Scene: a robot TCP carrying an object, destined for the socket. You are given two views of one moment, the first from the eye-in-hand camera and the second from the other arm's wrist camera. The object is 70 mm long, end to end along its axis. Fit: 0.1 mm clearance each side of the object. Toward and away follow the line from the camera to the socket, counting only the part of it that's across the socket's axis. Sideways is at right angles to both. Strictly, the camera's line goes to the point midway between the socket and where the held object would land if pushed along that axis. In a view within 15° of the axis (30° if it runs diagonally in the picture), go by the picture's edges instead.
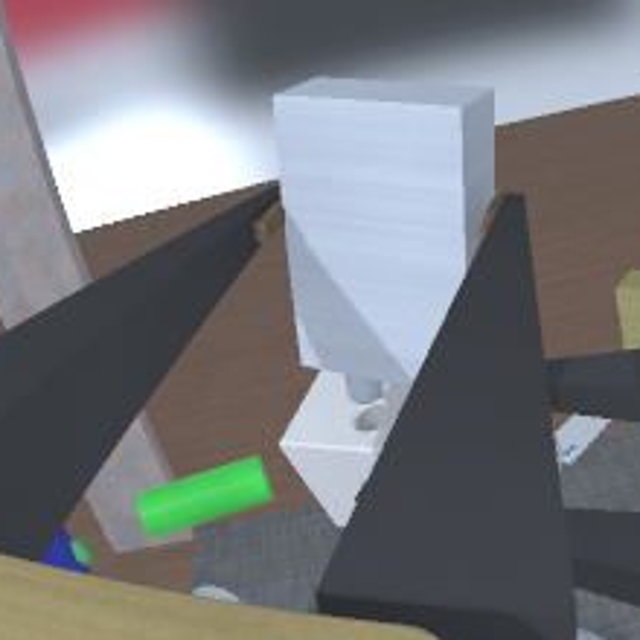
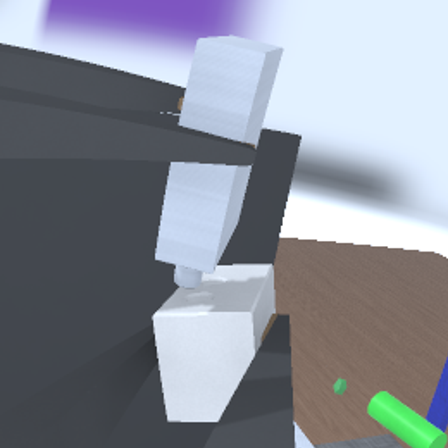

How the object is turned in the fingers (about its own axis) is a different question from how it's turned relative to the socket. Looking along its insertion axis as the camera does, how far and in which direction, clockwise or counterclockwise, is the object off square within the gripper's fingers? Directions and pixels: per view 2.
It's 12° clockwise off square in the fingers.

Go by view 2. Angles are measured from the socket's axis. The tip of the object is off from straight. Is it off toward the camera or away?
away

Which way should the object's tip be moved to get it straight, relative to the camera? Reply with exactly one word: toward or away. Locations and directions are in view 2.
toward

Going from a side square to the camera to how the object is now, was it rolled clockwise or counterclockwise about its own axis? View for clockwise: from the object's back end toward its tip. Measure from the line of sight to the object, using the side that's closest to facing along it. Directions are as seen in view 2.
clockwise

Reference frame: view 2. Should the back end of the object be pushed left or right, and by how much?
Left, 14°

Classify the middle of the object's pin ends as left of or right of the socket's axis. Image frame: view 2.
left

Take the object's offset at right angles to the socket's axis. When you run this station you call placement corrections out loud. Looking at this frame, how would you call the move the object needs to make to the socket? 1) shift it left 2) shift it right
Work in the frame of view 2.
2

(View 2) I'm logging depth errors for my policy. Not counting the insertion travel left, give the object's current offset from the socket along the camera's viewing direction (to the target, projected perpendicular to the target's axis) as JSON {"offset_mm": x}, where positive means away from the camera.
{"offset_mm": -2.8}

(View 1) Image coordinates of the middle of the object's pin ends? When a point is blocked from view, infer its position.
(403, 403)

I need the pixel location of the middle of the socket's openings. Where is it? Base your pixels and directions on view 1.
(405, 417)

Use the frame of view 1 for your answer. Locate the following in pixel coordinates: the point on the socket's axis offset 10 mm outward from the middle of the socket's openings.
(389, 387)

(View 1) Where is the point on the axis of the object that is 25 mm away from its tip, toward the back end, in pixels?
(394, 303)

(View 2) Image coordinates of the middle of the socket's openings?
(206, 288)

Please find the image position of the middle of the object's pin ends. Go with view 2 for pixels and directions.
(194, 268)

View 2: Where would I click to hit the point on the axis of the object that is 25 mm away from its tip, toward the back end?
(209, 195)

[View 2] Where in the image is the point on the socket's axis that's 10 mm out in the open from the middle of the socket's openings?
(203, 258)

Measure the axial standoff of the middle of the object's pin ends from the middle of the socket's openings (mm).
7.5

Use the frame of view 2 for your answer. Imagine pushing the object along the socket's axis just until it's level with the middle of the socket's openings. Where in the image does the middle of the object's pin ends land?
(196, 291)

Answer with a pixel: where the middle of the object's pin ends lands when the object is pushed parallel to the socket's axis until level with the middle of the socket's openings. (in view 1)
(415, 425)

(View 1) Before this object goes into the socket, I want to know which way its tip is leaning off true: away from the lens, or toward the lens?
Toward the lens

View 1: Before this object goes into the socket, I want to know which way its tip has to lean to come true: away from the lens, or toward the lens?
Away from the lens
